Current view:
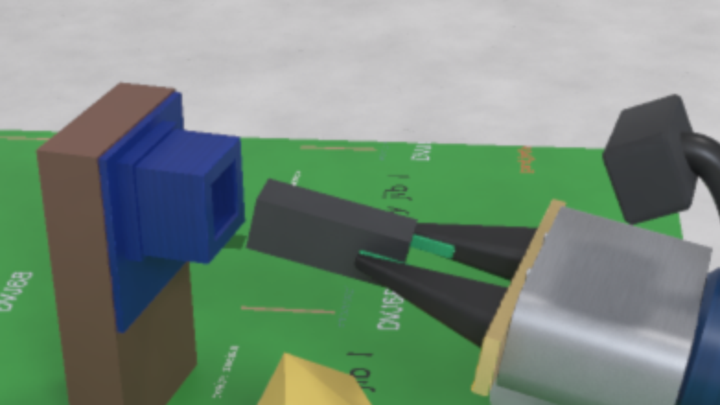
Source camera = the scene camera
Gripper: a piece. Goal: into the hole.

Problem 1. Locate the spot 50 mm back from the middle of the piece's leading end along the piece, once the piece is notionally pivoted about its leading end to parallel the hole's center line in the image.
(379, 228)
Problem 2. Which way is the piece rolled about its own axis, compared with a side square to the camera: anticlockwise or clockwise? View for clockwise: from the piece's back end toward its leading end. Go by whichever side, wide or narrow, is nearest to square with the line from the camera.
Anticlockwise
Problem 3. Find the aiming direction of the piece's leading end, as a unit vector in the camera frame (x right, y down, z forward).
[-0.96, -0.27, 0.08]
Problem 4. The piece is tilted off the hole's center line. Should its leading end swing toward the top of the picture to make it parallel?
No
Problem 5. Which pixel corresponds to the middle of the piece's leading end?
(257, 212)
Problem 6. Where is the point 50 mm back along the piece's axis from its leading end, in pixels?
(380, 247)
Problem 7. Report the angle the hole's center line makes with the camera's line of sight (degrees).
68°
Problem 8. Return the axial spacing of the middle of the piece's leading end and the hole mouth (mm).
14.5 mm
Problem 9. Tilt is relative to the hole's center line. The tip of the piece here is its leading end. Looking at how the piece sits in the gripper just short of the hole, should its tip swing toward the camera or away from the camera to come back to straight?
Its tip should swing 13° away from the camera.
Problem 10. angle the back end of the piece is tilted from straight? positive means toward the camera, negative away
-13°
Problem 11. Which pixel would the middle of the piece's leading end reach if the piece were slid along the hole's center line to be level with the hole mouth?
(222, 208)
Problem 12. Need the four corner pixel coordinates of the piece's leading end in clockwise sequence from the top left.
(268, 177), (258, 225), (245, 248), (256, 199)
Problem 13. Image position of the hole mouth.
(225, 199)
